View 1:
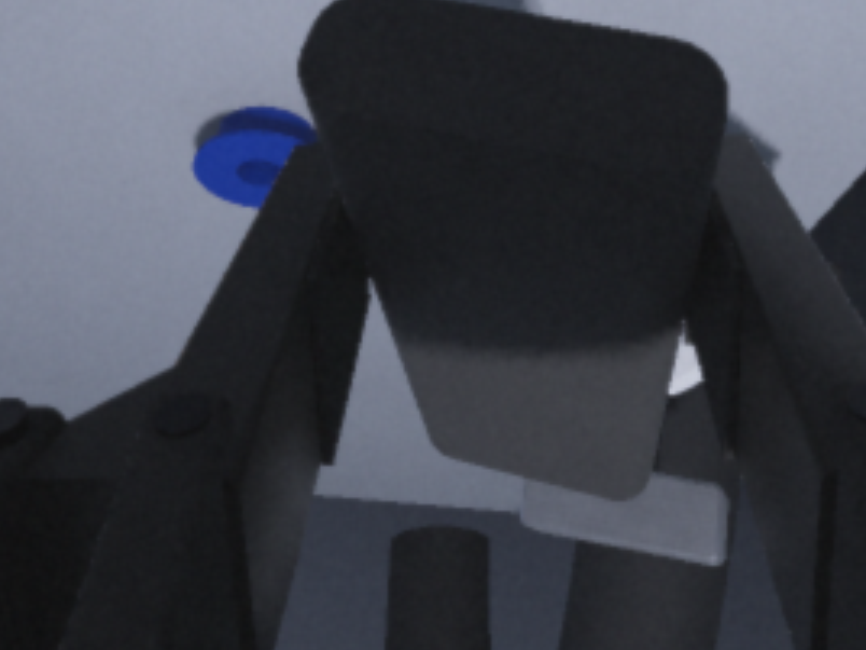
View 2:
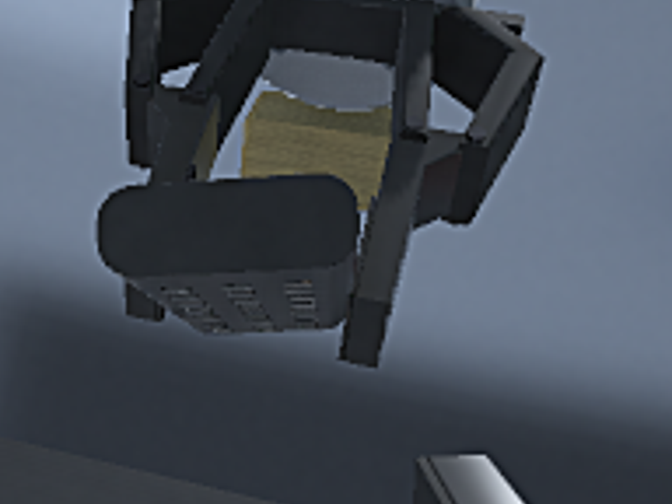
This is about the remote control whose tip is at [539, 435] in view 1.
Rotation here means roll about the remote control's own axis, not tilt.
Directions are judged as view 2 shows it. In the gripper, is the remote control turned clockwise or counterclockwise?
counterclockwise
